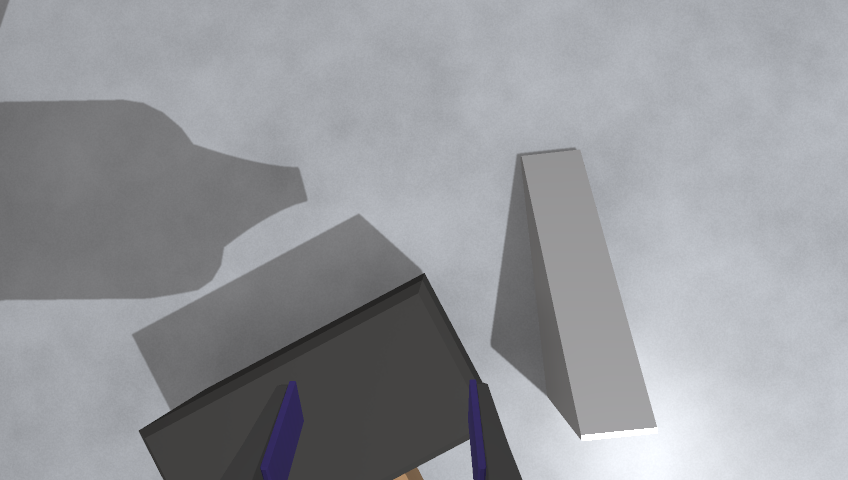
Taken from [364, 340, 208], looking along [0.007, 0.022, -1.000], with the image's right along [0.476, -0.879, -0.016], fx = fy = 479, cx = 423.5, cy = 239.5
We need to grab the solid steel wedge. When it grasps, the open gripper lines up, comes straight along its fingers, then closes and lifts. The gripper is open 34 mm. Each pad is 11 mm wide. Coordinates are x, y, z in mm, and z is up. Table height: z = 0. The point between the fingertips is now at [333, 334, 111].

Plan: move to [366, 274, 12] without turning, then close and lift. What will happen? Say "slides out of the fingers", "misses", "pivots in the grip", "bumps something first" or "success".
success

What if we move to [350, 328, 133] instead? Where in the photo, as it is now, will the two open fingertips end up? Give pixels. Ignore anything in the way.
[347, 363] and [565, 361]

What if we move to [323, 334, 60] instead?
[331, 374] and [441, 373]

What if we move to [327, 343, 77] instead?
[297, 362] and [421, 361]

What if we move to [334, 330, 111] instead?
[321, 406] and [489, 405]

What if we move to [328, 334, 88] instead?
[318, 385] and [453, 384]

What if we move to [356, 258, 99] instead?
[663, 454] and [817, 453]
